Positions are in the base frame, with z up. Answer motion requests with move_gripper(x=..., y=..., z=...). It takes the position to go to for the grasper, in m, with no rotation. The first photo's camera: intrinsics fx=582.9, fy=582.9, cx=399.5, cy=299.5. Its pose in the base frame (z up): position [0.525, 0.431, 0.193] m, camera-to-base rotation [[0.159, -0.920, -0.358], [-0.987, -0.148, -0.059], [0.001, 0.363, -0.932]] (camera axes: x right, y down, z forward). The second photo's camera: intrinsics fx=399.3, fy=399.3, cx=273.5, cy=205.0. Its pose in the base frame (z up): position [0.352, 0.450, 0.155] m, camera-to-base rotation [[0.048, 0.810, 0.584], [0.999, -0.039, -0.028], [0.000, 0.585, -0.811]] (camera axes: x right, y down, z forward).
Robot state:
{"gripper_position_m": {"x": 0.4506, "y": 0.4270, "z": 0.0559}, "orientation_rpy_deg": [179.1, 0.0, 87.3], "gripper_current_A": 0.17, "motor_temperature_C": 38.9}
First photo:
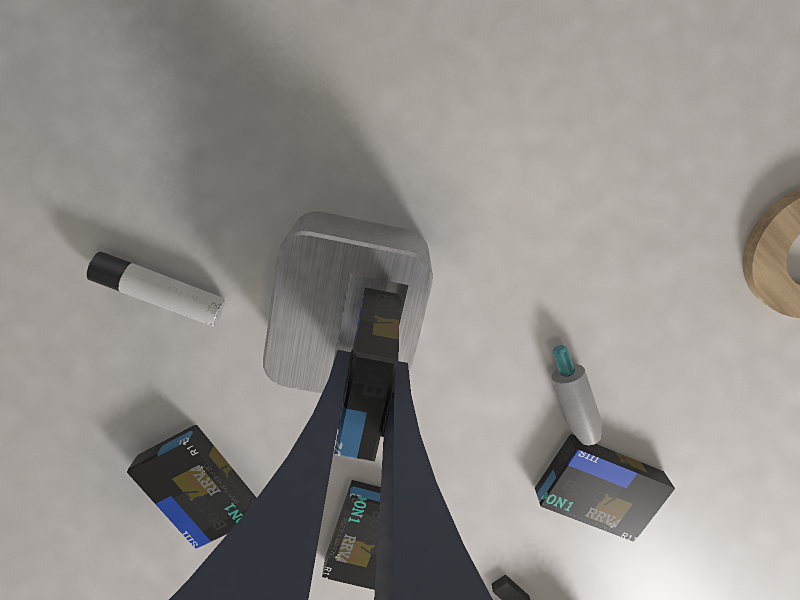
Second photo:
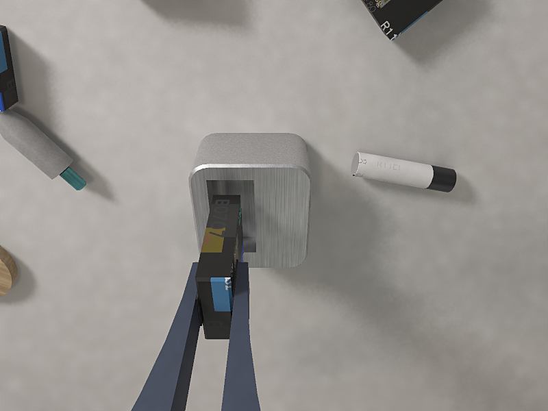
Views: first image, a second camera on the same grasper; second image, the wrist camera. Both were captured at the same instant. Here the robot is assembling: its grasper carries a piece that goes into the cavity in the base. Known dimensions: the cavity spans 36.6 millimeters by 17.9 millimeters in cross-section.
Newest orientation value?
[179.1, 0.0, 87.3]
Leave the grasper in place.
move_gripper(x=0.4506, y=0.4270, z=0.0559)
